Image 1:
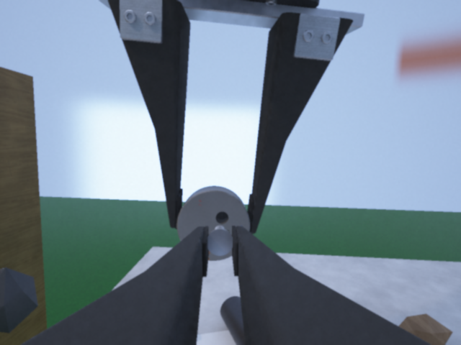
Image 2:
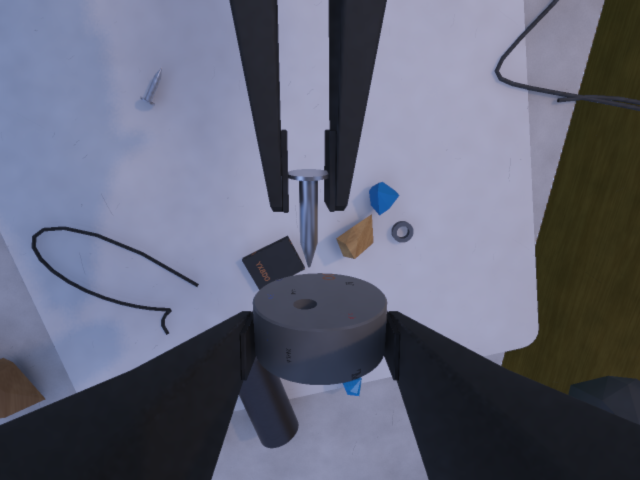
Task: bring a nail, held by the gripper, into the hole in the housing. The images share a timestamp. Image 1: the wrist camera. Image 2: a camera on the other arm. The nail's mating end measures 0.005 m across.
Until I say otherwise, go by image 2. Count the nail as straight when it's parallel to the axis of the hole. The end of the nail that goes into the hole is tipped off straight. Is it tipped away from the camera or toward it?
away
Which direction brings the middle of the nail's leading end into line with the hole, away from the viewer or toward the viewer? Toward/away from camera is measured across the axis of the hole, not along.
toward
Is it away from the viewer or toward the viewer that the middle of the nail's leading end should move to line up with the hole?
toward
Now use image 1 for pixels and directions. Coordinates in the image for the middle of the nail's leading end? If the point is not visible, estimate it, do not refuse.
(219, 226)
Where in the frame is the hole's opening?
(222, 217)
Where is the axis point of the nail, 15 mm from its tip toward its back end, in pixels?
(219, 234)
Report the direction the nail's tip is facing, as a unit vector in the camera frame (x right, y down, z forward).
[-0.04, -0.04, 1.00]
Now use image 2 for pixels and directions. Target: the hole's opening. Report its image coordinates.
(305, 304)
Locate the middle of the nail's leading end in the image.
(309, 266)
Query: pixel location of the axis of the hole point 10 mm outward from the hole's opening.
(304, 271)
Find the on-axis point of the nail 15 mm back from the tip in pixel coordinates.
(308, 215)
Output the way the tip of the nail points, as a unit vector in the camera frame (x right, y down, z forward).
[0.00, 0.94, 0.35]
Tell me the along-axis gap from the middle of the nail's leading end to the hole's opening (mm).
10.6 mm
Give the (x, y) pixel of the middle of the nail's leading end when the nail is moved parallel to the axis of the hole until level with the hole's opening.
(309, 301)
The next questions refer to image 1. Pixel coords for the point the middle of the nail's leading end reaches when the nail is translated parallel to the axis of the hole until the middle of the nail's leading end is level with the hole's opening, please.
(219, 220)
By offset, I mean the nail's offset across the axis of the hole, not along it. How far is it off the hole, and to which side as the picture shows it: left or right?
1.4 mm to the left
